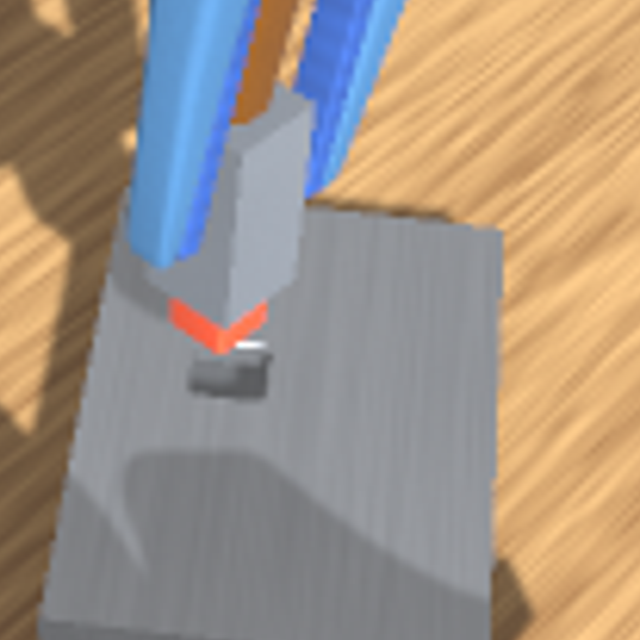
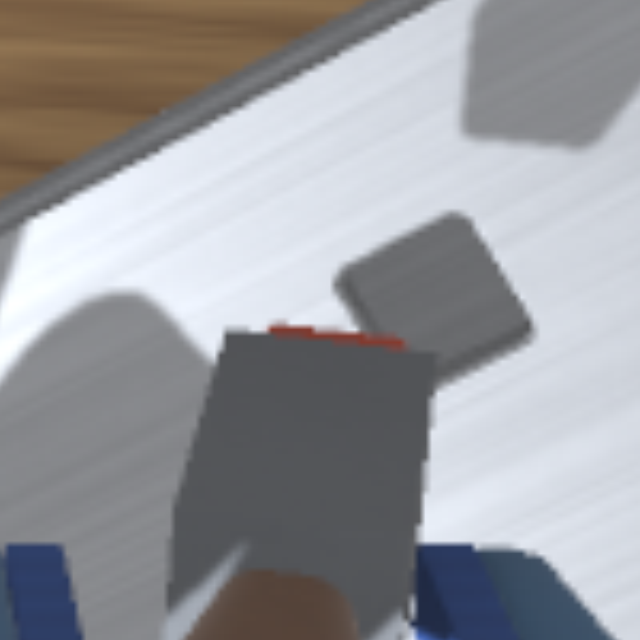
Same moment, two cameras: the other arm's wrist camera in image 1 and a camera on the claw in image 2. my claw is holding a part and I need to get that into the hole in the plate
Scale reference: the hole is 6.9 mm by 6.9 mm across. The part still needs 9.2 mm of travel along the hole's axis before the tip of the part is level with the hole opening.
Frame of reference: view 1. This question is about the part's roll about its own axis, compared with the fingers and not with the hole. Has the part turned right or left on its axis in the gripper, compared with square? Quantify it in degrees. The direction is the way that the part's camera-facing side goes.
2 degrees left
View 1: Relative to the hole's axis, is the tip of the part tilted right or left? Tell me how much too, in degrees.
0 degrees
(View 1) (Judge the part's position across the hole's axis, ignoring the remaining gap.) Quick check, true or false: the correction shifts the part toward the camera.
False
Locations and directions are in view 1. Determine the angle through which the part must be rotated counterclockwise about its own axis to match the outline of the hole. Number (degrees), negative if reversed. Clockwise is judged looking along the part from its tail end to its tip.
35
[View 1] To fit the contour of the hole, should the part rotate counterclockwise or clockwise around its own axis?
counterclockwise
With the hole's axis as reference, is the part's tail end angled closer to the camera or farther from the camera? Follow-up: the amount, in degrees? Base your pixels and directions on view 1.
0 degrees
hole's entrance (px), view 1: (229, 369)
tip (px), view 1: (216, 322)
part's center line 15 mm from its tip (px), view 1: (228, 188)
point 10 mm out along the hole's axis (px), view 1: (237, 286)
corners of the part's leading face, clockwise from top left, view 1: (166, 322), (213, 288), (266, 322), (220, 357)
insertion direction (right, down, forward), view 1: [-0.05, 0.67, 0.74]
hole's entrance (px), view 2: (435, 305)
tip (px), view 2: (332, 392)
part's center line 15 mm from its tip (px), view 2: (302, 532)
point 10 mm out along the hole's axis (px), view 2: (423, 385)
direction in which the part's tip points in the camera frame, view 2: [0.24, -0.29, 0.93]
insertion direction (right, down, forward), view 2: [0.24, -0.29, 0.93]
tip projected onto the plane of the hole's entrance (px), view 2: (347, 318)
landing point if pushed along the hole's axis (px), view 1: (210, 397)
